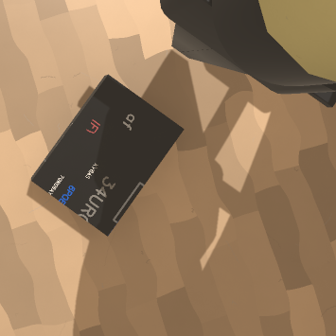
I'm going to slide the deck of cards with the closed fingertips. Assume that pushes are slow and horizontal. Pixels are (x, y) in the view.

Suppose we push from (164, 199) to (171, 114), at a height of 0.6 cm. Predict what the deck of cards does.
It slides, and turns counterclockwise by about 20° (seen from above).
